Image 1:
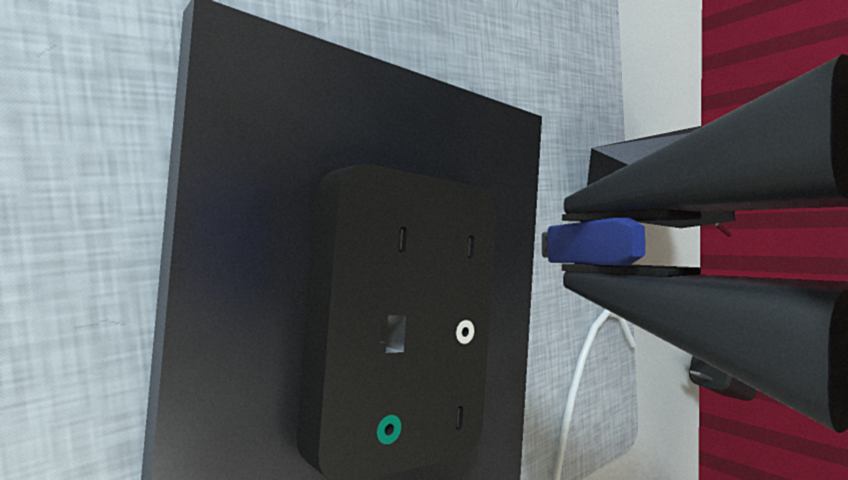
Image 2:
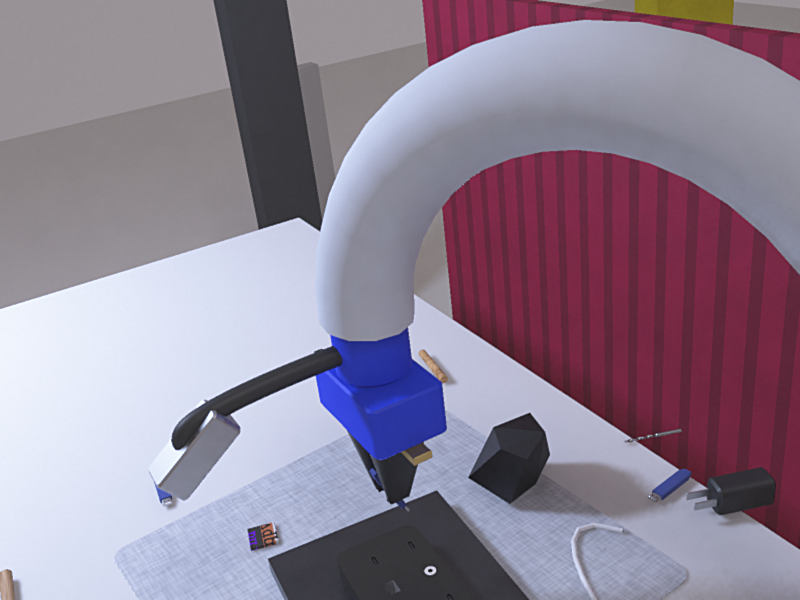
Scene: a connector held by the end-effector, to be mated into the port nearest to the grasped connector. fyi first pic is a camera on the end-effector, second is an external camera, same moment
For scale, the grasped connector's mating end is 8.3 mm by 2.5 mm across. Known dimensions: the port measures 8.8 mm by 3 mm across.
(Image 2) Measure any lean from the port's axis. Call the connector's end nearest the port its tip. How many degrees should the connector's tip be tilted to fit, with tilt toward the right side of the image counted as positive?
-24°
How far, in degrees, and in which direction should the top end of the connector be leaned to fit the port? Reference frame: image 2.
24° to the right
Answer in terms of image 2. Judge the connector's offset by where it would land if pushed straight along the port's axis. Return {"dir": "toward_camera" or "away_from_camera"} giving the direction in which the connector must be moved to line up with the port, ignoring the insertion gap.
{"dir": "toward_camera"}
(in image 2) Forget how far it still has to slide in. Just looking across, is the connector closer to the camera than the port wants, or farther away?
farther away
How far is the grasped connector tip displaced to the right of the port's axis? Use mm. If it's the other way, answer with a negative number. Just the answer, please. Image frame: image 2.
-0.4
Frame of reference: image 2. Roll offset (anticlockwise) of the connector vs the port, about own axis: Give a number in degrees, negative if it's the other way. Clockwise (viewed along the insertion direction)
5
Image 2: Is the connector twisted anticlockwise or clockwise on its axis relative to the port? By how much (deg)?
Anticlockwise, 5°
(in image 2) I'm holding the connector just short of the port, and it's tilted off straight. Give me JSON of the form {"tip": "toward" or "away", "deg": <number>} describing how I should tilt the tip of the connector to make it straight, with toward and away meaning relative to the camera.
{"tip": "toward", "deg": 10}
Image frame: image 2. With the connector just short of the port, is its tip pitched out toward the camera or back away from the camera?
Back away from the camera
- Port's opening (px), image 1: (470, 246)
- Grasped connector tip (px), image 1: (545, 244)
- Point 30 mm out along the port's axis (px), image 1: (534, 247)
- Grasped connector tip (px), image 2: (406, 508)
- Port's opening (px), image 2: (411, 545)
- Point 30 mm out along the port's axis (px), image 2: (407, 513)
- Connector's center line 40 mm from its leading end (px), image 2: (378, 478)
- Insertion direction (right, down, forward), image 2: [0.11, 0.88, 0.45]
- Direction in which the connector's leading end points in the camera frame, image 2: [0.48, 0.67, 0.56]
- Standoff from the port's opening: 34.1 mm
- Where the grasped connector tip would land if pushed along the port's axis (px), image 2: (410, 544)
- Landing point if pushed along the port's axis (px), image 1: (471, 244)
